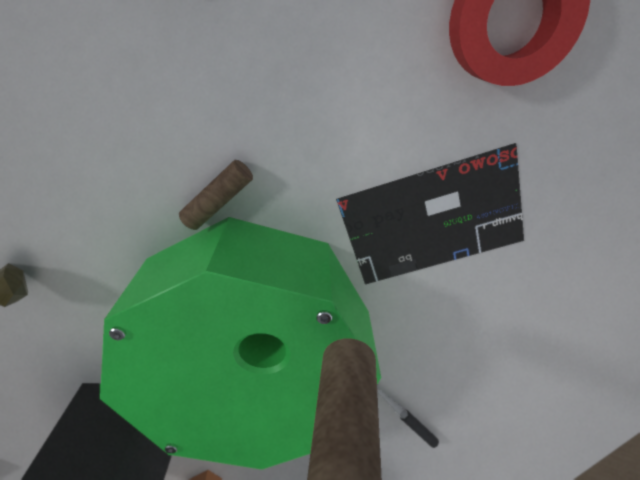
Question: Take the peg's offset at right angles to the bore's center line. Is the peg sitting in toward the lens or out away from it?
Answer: in
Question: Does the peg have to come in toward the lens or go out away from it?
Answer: out
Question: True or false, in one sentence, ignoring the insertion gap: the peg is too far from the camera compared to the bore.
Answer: False, it is not too far from the camera.
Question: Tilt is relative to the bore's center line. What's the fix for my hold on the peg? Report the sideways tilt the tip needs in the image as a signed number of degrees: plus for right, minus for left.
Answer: -7°
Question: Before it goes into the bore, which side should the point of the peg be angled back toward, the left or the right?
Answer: It should be angled back toward the left.
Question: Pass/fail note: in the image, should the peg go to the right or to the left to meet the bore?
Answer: To the left
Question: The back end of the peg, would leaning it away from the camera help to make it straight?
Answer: Yes
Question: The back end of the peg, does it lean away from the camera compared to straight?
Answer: No
